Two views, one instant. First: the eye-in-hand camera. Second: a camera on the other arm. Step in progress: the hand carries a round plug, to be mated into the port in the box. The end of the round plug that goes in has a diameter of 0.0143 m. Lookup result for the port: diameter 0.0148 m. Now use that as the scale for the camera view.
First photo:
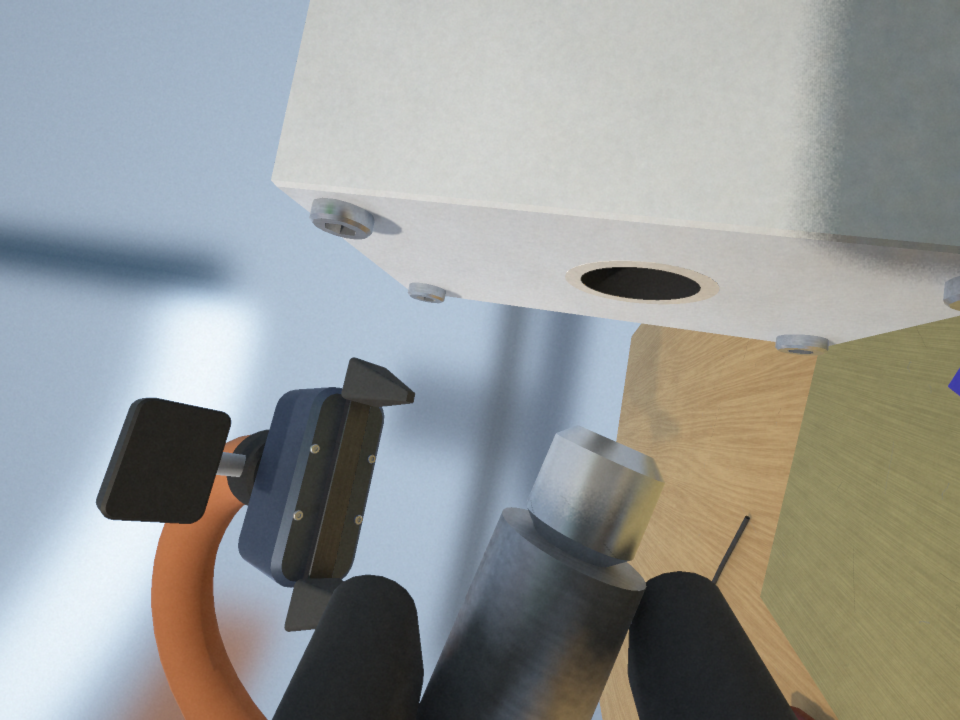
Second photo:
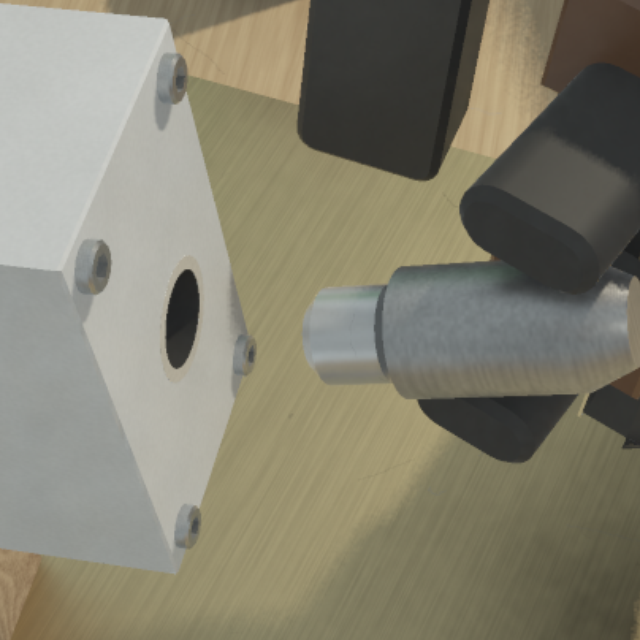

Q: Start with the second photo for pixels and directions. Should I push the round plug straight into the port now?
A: No. Swing the round plug's rear end 8.9° toward the bottom of the picture and 10.6° to the far side, pivoting on its tip. Then push it straight in.
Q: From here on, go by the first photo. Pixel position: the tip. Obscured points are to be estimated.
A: (615, 441)
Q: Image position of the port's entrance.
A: (638, 285)
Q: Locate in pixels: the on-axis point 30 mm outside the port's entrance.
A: (602, 518)
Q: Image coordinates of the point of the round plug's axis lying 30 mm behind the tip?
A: (520, 664)
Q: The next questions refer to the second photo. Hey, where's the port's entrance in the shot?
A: (182, 319)
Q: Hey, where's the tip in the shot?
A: (316, 337)
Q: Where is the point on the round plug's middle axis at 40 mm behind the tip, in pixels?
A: (585, 324)
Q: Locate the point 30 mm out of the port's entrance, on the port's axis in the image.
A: (382, 343)
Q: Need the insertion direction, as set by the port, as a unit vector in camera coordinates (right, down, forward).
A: [-0.98, -0.12, 0.14]
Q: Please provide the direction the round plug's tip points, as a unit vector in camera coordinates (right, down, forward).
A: [-0.95, 0.04, 0.32]
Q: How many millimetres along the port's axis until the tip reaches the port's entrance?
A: 20.3 mm
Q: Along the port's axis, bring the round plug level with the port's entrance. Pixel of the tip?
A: (182, 320)
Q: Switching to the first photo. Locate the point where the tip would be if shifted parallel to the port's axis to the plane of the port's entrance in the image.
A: (639, 285)
